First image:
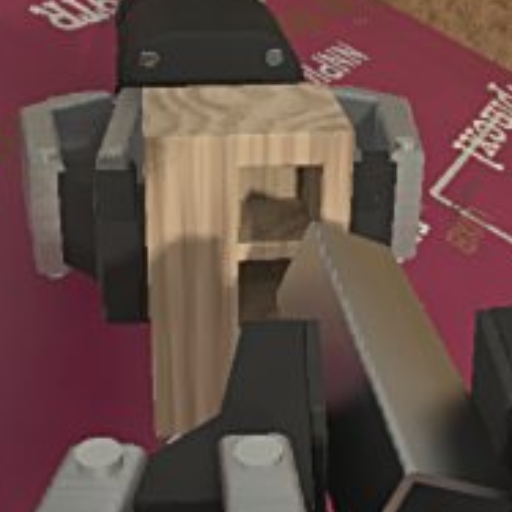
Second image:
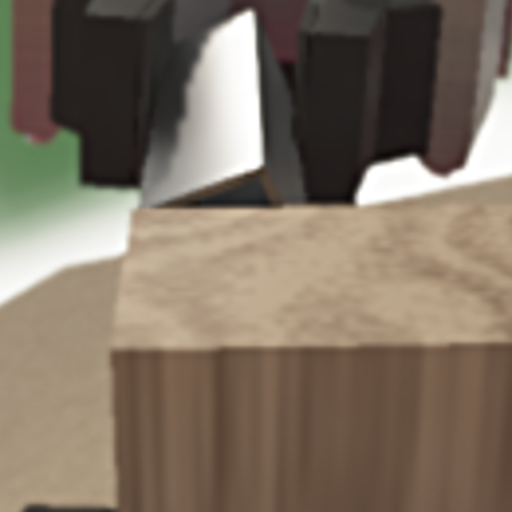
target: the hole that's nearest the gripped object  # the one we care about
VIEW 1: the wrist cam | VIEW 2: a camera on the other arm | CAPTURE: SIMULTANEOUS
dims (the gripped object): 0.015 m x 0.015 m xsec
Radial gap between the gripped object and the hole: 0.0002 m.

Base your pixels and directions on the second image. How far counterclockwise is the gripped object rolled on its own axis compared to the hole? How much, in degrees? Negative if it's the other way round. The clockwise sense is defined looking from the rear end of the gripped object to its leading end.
-23
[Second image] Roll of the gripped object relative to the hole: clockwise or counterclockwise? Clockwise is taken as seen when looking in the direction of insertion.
Clockwise
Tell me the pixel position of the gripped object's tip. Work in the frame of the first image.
(334,274)
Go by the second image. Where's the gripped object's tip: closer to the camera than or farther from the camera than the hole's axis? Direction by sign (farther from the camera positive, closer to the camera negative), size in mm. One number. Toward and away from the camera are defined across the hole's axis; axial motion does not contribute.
-1
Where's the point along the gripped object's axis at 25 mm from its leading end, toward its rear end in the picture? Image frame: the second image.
(227,166)
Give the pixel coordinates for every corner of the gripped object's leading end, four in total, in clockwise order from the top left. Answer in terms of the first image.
(311,219), (394,248), (355,325), (273,299)
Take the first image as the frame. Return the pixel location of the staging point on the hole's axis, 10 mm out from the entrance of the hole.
(288,230)
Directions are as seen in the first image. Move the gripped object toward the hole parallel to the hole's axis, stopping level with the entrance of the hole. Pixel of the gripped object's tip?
(306,204)
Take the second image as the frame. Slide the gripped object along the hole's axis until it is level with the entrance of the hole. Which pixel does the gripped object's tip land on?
(231,357)
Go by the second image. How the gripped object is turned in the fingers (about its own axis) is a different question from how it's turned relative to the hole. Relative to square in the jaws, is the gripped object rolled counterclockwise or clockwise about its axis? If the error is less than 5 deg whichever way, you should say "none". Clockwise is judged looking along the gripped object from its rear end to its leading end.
Clockwise
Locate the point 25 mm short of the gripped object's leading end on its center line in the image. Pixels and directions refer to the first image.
(365,353)
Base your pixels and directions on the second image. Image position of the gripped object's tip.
(226,249)
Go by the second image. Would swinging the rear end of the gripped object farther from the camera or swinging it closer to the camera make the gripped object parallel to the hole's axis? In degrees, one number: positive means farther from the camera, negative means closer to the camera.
3
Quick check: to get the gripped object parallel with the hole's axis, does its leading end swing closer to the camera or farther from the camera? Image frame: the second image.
Closer
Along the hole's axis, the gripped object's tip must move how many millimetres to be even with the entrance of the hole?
27 mm
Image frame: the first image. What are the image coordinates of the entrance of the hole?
(280,206)
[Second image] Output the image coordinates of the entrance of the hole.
(286,358)
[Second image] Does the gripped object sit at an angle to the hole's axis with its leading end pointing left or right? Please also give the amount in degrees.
1 deg left
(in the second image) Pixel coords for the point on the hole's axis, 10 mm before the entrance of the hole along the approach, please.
(280,312)
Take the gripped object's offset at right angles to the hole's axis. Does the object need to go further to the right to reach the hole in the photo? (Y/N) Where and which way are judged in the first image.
N
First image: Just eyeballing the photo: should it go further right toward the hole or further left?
It should go further left.
